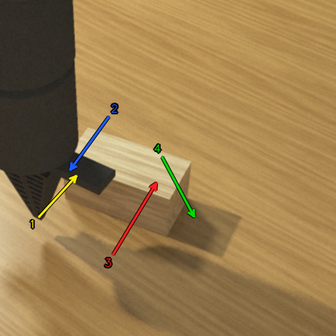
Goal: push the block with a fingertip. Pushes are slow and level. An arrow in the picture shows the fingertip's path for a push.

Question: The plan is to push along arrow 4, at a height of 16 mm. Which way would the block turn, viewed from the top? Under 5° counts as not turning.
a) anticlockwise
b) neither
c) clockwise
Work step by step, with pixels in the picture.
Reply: The push goes from (162, 157) to (193, 216).
In the picture, it goes mostly down.
The center of mass is at (126, 180).
The push's line passes right of the center of mass.
Pushing down, right of the center of mass, turns it clockwise.
Answer: c
